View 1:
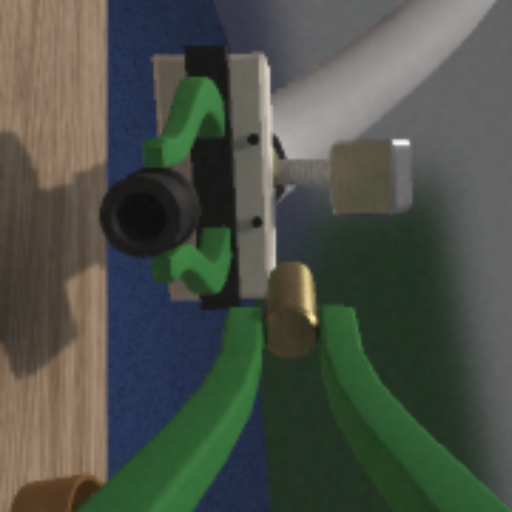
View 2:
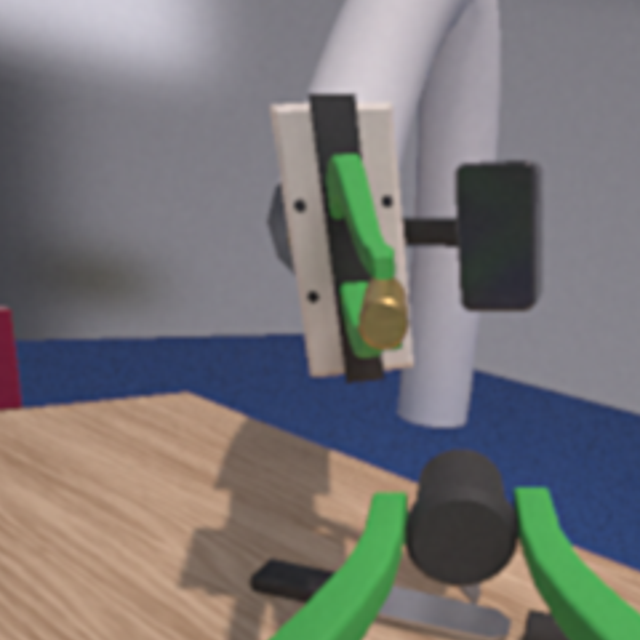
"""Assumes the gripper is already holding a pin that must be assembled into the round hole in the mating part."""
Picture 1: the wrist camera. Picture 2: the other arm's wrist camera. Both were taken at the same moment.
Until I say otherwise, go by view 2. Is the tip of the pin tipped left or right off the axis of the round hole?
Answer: Right
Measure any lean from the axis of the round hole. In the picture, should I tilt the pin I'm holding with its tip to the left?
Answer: Yes
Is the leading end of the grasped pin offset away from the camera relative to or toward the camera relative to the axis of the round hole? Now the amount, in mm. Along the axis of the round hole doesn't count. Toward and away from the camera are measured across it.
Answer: Toward, 31.5 mm
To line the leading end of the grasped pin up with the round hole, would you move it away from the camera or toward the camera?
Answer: Away
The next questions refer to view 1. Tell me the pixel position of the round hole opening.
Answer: (140, 217)
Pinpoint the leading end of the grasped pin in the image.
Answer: (290, 282)
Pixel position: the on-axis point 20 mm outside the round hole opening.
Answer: (119, 228)
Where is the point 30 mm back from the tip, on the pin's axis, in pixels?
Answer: (290, 326)
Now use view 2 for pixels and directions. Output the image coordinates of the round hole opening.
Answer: (460, 488)
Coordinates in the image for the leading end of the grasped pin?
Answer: (383, 324)
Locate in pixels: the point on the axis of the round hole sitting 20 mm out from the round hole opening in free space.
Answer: (459, 454)
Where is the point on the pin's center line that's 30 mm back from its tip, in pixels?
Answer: (385, 299)
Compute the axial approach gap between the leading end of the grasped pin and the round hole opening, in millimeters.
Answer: 6.7 mm
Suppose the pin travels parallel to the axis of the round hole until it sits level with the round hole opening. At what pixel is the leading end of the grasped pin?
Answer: (380, 331)
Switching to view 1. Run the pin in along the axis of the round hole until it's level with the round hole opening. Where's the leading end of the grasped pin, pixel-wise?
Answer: (290, 276)
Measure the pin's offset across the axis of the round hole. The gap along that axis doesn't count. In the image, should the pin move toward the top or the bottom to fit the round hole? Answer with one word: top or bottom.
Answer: top
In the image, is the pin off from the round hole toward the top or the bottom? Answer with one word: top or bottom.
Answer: bottom
